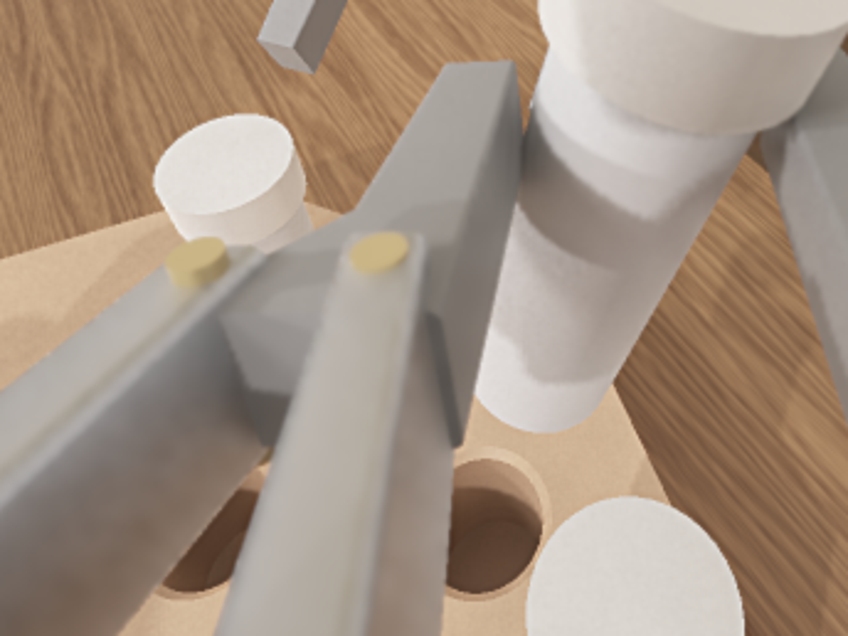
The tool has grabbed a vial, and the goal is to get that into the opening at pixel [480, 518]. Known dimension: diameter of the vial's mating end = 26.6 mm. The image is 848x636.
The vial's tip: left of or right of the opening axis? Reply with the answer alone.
right
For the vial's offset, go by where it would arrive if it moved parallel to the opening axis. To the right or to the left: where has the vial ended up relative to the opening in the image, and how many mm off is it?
To the right, 16.5 mm
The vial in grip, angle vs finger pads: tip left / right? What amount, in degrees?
left, 18.3°
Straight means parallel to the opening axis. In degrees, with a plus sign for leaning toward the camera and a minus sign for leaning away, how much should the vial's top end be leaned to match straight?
-4.9°
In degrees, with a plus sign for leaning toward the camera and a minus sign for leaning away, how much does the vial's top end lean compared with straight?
+4.9°
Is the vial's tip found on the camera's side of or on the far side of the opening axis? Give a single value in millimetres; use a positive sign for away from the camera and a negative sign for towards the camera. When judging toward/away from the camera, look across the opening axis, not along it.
2.8
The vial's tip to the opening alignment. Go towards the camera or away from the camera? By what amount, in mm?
towards, 2.8 mm
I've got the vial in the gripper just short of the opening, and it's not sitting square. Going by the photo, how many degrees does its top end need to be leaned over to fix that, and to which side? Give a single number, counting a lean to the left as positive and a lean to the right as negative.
14.0°
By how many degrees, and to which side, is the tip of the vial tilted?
14.0° to the left
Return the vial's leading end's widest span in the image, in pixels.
135 px
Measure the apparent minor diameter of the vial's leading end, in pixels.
122 px
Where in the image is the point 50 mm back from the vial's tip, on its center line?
(610, 186)
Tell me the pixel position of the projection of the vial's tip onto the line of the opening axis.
(447, 396)
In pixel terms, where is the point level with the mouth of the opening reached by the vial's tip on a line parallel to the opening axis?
(550, 487)
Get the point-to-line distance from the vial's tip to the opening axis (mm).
16.7 mm
